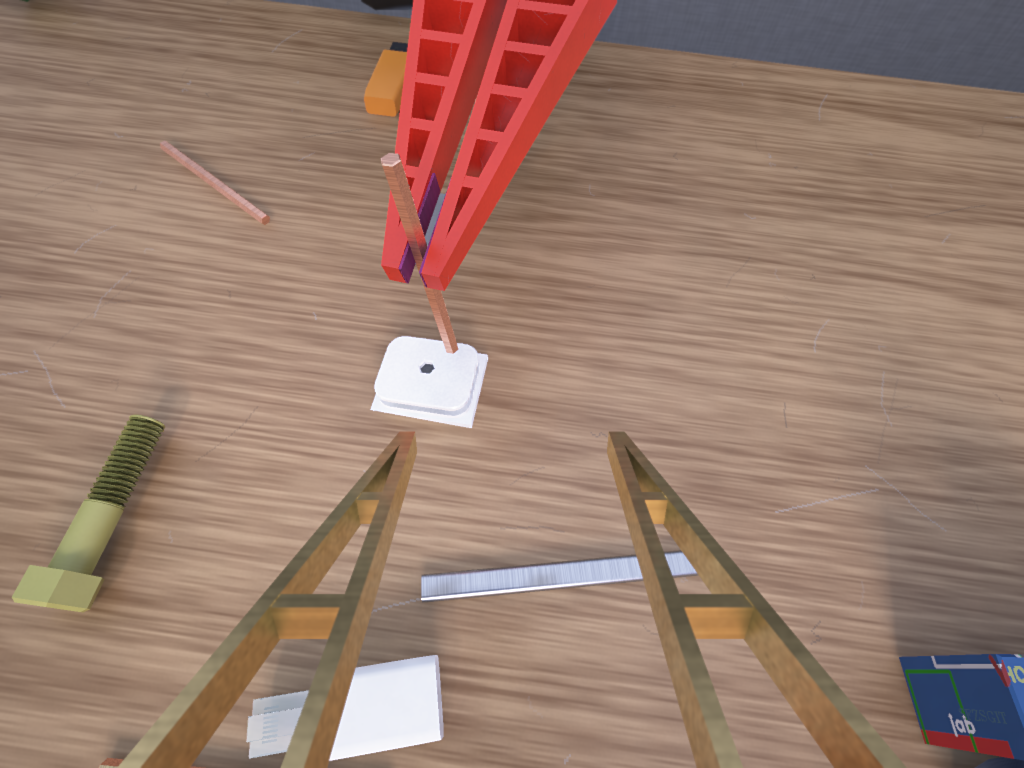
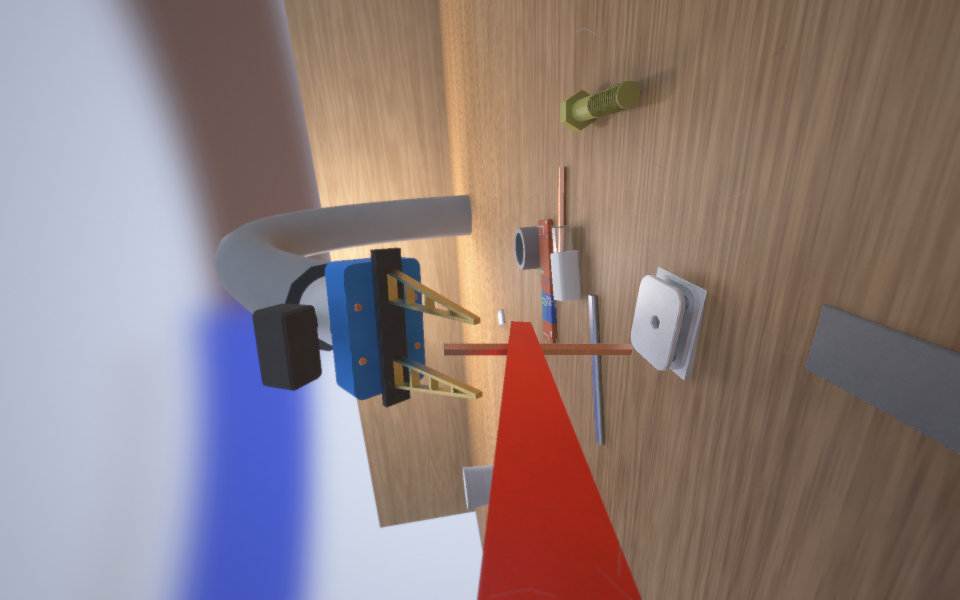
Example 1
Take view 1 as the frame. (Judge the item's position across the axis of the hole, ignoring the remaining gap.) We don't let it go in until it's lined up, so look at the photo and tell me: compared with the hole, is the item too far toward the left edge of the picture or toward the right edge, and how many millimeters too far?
Toward the right edge, 9 mm

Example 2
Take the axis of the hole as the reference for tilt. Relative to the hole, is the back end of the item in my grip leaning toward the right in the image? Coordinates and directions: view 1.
No

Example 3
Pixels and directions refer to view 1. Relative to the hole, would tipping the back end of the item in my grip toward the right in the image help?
Yes

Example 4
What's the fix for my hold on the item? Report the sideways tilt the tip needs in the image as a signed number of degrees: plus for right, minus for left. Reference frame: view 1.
-3°
